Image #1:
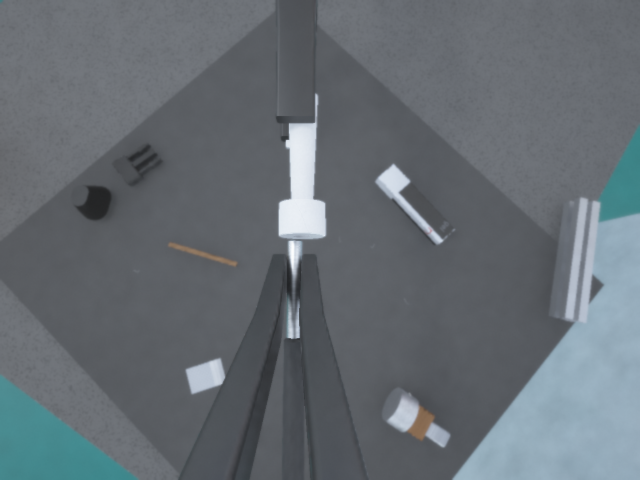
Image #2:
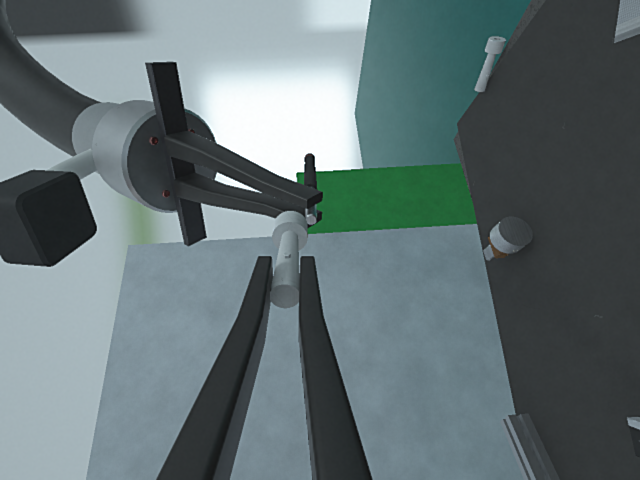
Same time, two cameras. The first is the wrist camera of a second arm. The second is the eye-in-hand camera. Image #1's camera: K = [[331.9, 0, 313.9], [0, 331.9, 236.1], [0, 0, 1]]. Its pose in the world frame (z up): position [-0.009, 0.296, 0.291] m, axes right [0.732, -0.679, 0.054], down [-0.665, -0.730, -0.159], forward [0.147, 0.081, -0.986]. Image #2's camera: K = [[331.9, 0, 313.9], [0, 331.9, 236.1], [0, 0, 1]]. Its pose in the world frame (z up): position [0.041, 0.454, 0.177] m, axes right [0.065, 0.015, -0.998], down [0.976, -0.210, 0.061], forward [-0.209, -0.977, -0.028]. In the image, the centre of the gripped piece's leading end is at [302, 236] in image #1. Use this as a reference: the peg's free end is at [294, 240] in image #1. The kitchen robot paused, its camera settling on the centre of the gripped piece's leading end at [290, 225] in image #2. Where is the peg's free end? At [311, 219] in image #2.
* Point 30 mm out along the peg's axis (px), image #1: [295, 158]
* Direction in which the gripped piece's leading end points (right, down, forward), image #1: [0.00, 0.99, -0.12]
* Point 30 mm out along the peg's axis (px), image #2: [312, 257]
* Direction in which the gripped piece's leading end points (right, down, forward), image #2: [-0.02, -0.51, 0.86]
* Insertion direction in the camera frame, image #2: [-0.02, -0.51, 0.86]
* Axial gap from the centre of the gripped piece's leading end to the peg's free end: 0 mm
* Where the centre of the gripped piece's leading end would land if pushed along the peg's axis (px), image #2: [290, 225]
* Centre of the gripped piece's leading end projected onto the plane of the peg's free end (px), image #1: [302, 236]

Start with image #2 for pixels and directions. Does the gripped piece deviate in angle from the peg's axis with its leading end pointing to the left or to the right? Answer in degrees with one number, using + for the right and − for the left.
0

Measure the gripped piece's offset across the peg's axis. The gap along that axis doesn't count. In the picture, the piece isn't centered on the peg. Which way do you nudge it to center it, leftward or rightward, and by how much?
Rightward, 9 mm

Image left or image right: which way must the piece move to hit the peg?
Image right

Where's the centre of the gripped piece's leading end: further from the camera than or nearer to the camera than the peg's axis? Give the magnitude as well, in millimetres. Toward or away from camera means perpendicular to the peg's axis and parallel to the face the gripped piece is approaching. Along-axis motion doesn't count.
3 mm further

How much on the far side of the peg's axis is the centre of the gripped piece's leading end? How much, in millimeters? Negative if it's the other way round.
3

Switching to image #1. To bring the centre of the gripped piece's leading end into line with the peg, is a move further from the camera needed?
Yes

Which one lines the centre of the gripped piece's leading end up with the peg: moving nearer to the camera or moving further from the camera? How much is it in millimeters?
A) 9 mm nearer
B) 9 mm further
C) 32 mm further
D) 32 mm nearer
B
